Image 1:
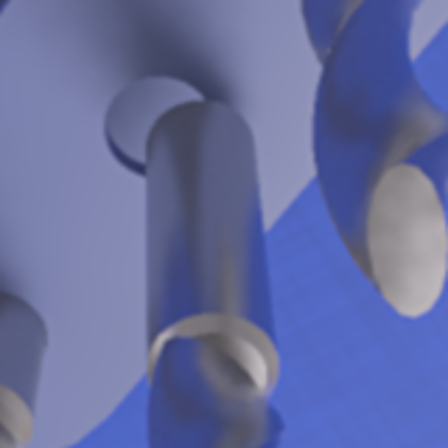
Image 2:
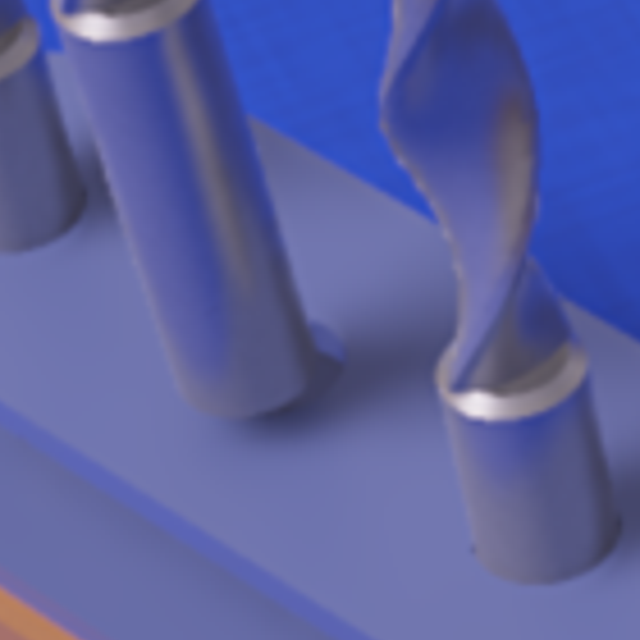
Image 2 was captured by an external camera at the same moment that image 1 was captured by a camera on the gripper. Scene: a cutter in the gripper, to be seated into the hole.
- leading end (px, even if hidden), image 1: [200, 145]
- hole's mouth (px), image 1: [159, 129]
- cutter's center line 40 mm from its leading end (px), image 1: [215, 410]
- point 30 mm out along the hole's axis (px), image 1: [146, 301]
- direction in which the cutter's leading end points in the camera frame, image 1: [-0.04, -0.60, 0.80]
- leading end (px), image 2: [250, 377]
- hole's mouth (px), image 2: [273, 365]
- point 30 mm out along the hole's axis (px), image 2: [188, 26]
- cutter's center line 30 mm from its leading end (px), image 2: [145, 46]
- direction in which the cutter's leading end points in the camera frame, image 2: [0.06, 0.66, 0.75]
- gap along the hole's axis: 2.3 mm
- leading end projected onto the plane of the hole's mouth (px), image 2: [256, 402]
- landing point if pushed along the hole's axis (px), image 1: [200, 133]
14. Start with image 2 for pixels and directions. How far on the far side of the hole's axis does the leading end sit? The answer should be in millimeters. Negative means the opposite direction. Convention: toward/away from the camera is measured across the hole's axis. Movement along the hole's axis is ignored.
-3.3
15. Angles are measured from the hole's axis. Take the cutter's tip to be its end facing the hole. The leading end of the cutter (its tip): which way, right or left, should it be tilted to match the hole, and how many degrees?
Left, 2°
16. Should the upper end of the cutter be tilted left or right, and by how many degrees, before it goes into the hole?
Right, 2 degrees
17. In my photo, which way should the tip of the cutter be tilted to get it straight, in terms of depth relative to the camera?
Toward the camera
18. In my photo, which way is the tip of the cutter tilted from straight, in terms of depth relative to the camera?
Away from the camera
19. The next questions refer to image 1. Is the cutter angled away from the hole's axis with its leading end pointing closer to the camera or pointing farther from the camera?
closer
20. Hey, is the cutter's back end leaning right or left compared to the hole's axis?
right
